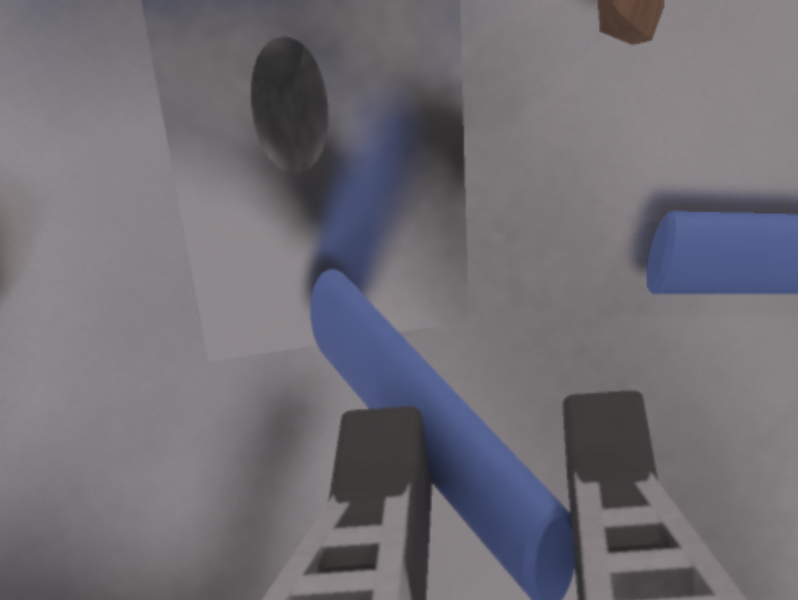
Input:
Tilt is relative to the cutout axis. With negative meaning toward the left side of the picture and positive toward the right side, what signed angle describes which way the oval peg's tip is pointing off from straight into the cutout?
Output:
-19.0°
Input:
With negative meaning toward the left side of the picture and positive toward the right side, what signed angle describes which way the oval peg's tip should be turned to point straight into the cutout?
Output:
+19.0°
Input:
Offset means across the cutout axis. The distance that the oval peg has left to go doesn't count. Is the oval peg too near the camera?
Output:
No
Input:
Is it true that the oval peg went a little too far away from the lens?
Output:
Yes
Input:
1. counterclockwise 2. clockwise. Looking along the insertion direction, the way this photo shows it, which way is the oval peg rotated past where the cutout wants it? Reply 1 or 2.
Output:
1
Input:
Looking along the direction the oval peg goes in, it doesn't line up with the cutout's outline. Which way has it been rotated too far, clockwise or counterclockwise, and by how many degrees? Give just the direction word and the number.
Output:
counterclockwise 3.9
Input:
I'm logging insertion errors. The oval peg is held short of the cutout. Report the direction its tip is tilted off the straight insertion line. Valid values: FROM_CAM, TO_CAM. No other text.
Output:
TO_CAM
